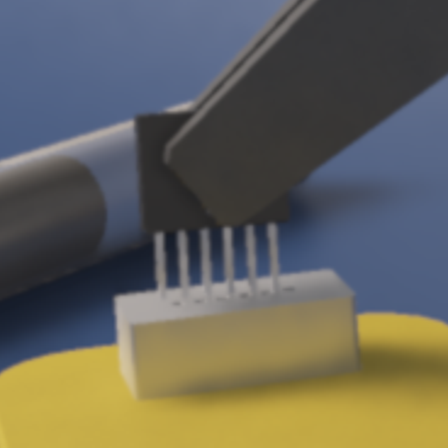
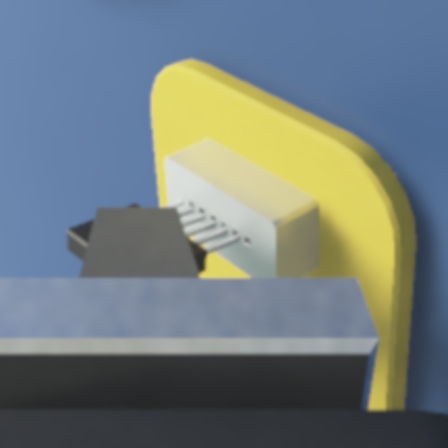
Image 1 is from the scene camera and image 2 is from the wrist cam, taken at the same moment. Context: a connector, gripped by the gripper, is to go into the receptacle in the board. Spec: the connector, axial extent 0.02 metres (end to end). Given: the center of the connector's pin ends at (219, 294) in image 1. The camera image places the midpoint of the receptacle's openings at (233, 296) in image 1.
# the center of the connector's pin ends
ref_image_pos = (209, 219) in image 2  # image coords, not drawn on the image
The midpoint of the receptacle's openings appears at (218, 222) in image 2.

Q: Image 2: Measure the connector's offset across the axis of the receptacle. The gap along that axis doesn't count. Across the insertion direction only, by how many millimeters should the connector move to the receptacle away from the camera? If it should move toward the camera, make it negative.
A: -1 mm
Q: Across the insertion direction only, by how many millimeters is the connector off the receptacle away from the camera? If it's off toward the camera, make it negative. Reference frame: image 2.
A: +1 mm
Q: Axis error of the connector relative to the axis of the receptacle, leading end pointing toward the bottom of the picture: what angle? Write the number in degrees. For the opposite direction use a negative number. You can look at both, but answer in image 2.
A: 4
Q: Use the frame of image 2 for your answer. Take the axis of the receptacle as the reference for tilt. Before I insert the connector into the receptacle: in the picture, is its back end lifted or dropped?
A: Lifted
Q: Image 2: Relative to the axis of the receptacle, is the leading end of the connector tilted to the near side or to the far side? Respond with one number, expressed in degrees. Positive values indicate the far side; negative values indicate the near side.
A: 6
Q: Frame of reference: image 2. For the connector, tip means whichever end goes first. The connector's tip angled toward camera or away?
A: away
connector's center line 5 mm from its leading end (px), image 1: (216, 248)
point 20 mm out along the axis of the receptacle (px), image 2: (107, 279)
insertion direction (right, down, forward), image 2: [0.81, -0.37, 0.45]
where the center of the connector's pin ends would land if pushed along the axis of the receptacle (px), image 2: (211, 218)
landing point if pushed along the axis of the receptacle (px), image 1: (219, 297)
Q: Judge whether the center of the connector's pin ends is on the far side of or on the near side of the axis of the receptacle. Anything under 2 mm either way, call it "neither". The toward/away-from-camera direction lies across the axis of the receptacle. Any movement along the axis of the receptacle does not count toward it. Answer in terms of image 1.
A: neither
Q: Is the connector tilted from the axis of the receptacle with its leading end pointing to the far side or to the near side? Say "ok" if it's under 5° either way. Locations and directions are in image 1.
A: near side
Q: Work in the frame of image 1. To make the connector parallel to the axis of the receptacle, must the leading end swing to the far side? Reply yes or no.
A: yes
